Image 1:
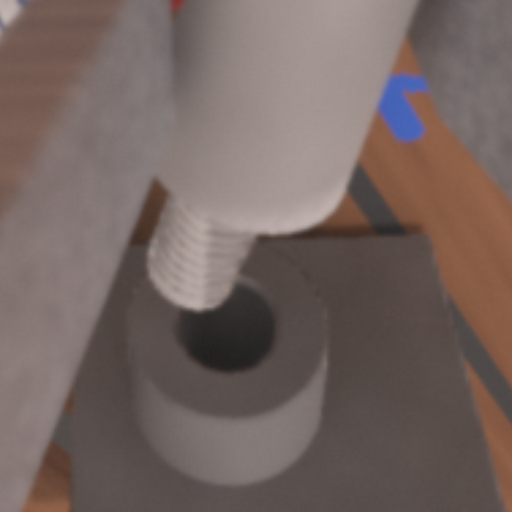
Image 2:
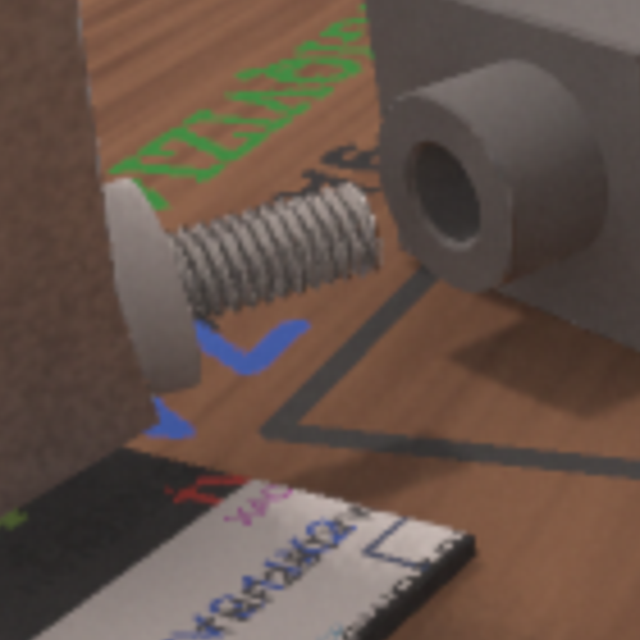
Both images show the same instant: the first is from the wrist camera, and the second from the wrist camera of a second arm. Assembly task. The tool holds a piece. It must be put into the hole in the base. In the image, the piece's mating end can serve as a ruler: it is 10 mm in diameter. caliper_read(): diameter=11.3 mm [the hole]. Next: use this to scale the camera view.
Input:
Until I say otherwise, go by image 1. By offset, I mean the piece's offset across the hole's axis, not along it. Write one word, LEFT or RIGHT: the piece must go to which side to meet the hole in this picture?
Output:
RIGHT

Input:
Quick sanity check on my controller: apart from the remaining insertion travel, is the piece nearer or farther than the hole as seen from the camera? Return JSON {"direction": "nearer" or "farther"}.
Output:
{"direction": "nearer"}

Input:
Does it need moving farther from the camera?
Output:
Yes.

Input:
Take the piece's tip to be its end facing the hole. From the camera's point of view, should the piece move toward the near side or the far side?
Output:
Toward the far side.

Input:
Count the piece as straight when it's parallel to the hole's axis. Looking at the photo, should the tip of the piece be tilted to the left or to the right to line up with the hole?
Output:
To the right.

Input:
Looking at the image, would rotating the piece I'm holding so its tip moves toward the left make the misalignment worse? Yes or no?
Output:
Yes

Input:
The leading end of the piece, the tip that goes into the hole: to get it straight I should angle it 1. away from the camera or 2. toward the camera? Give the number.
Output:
1
